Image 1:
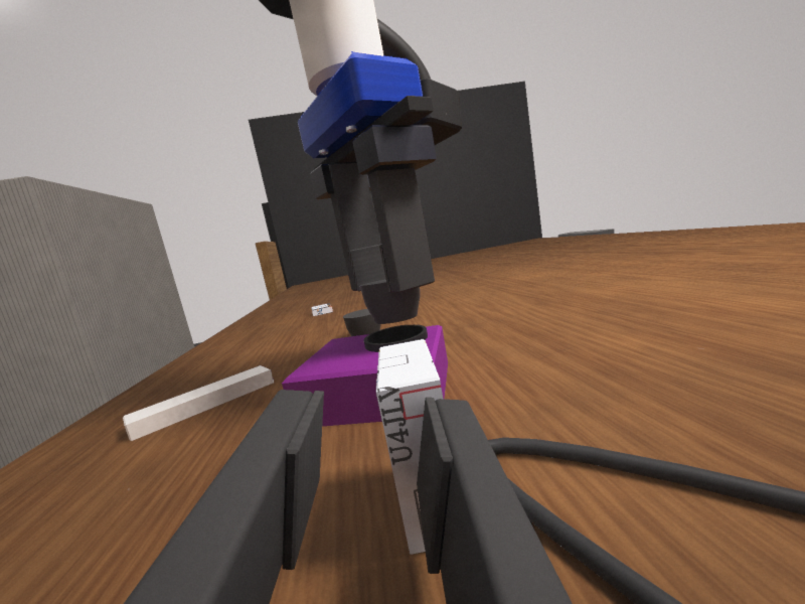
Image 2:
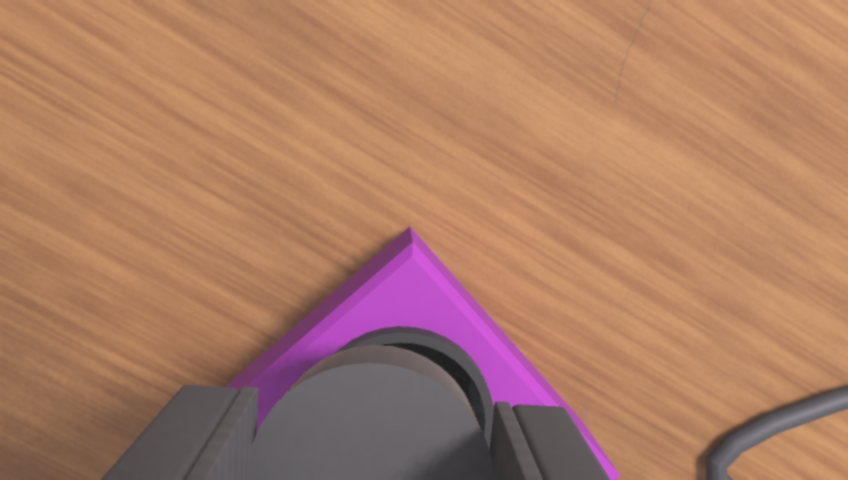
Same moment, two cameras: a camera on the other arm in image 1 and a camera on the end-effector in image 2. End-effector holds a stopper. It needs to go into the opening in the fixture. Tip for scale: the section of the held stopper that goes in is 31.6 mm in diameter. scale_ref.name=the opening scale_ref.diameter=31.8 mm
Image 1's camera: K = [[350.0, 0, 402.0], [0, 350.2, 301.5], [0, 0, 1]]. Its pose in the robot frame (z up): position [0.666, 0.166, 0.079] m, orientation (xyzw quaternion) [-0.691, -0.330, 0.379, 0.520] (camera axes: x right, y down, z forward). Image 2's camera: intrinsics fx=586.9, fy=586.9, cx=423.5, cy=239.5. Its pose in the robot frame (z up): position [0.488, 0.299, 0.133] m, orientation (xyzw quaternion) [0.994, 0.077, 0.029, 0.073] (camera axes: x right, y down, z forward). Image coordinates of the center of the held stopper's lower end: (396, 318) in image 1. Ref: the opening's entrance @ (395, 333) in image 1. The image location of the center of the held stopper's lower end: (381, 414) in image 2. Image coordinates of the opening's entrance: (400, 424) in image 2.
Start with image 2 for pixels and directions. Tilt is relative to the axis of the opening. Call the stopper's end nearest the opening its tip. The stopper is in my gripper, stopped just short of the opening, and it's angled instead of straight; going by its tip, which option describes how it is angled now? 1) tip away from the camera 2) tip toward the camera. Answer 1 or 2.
1
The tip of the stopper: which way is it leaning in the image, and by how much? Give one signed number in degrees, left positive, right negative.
-2°
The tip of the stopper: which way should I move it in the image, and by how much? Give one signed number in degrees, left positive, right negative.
2°
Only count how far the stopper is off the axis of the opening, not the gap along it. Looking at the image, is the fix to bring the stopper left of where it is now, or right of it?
The fix is to bring it right.
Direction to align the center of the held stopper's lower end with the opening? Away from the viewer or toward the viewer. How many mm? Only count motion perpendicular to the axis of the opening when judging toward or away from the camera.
Away, 5.2 mm
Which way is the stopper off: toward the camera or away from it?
Toward the camera, 5.2 mm.
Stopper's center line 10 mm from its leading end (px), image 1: (393, 301)
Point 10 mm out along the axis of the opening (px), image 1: (391, 316)
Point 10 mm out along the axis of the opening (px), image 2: (401, 451)
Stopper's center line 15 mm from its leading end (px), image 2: (374, 456)
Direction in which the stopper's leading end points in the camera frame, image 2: [-0.01, -0.12, 0.99]
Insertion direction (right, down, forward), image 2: [-0.05, -0.15, 0.99]
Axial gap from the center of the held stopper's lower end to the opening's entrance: 7.0 mm
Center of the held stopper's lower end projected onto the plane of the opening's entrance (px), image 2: (382, 397)
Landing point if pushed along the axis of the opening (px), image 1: (398, 330)
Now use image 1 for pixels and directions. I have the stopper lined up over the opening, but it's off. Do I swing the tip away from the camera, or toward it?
Away from the camera.
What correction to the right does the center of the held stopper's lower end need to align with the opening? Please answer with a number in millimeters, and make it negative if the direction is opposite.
-2.3
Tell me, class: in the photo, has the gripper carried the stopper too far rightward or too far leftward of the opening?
It has carried it too far rightward.
